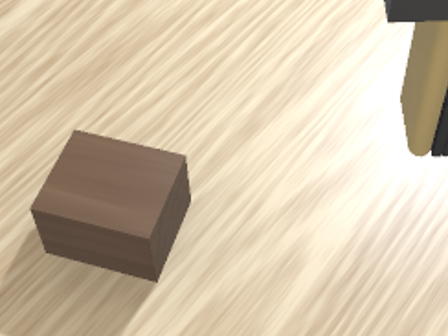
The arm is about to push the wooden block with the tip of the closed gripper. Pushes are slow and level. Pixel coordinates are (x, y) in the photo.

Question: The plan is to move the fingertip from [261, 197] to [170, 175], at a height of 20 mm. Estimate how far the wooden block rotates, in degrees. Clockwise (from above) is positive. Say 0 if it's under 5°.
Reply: -17
